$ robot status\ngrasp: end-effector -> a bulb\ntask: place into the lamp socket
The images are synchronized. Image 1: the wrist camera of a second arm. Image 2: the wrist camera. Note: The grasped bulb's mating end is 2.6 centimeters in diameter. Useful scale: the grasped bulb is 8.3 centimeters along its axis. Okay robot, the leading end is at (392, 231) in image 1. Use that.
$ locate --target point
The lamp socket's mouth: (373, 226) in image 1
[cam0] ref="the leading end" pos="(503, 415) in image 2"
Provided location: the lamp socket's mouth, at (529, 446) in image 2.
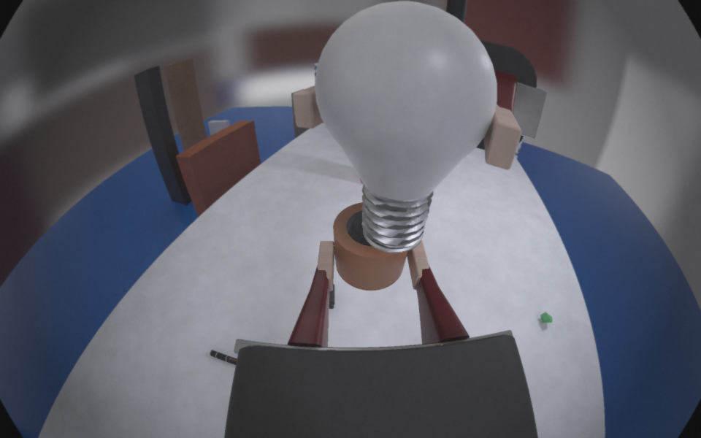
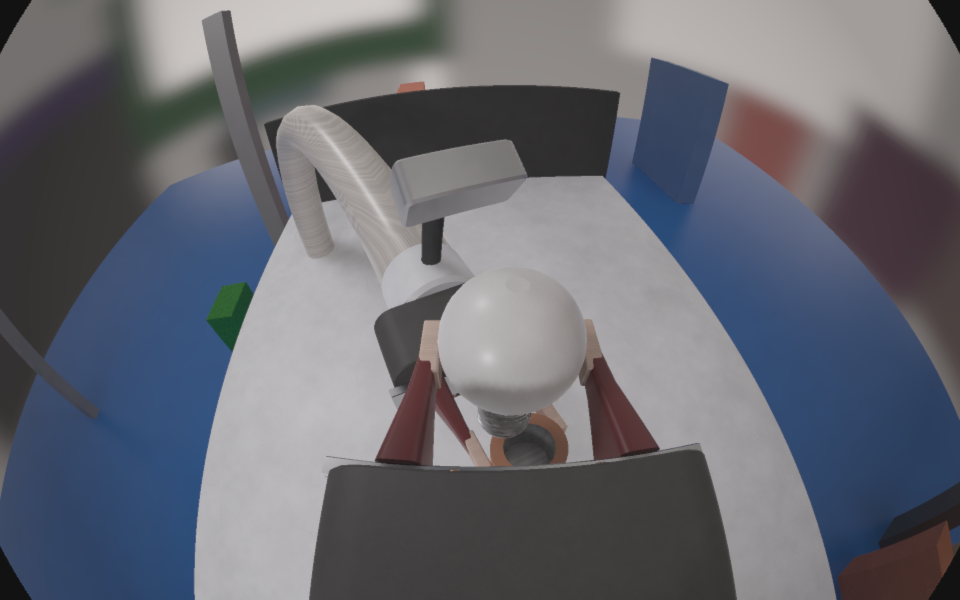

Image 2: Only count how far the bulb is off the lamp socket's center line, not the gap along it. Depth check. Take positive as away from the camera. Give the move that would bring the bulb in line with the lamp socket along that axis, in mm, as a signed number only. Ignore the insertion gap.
-9

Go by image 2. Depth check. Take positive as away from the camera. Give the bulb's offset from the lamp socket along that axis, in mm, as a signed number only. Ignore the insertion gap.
+9

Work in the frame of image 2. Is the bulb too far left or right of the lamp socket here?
left

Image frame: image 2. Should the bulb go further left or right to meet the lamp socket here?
right

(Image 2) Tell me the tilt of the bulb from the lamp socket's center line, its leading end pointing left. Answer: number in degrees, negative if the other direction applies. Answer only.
+2
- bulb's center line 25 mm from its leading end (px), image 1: (398, 180)
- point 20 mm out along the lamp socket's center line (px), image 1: (375, 194)
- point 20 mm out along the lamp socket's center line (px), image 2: (533, 430)
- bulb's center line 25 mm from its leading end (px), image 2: (506, 389)
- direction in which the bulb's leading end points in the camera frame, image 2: [0.00, 0.73, 0.69]
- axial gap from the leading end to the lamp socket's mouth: 13 mm
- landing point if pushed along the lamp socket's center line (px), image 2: (503, 426)
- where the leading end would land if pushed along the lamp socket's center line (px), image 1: (389, 251)

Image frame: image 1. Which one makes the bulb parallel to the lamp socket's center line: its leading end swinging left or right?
left

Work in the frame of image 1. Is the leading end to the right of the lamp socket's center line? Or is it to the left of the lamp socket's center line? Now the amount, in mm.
9 mm right

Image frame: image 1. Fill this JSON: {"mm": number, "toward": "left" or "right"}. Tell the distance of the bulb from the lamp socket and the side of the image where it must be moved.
{"mm": 9, "toward": "left"}
